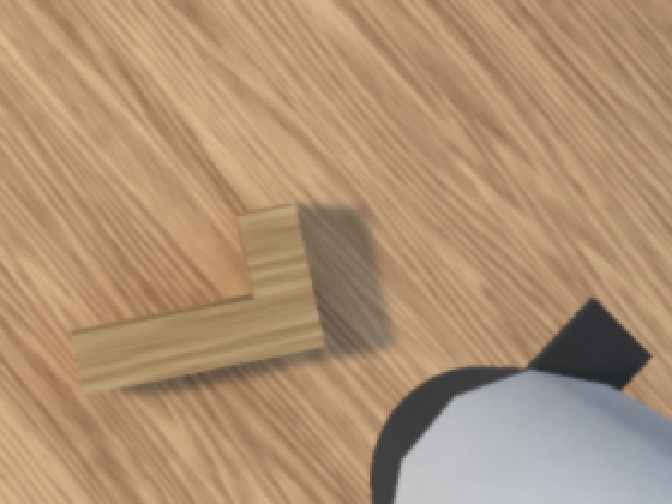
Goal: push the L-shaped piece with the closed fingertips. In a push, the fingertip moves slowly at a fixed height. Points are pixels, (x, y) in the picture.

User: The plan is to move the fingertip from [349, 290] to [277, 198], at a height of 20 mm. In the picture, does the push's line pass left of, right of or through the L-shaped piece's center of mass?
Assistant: Right of it

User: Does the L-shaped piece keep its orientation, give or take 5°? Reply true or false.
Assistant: false
